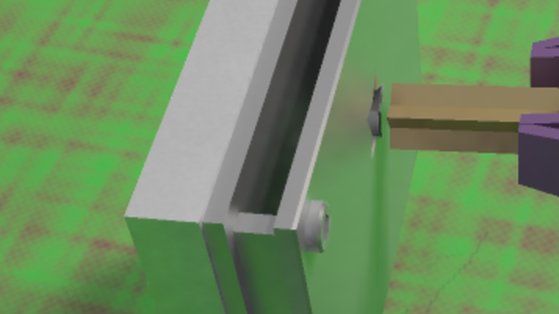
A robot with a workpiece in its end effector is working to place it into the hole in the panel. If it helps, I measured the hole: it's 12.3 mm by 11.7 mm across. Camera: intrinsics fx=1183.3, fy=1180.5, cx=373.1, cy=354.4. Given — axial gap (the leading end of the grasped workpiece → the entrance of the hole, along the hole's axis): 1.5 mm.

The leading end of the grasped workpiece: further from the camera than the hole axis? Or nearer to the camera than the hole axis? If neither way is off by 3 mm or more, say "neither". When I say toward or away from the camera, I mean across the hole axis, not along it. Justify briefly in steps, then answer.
Tip at [392, 115], hole at [376, 114]
Gap along the axis ≈ 1.5 mm
Pushed straight in, it lands at [382, 115]
Its miss has a component of 6.9 px further from the camera
Scale that way ≈ 1.16 px/mm
Offset = 6.9 / 1.16 = 5.9 mm
Final answer: Further
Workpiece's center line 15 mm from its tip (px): [491, 119]
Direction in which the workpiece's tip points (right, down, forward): [-0.98, -0.07, 0.19]
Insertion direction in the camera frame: [-0.98, -0.10, 0.16]
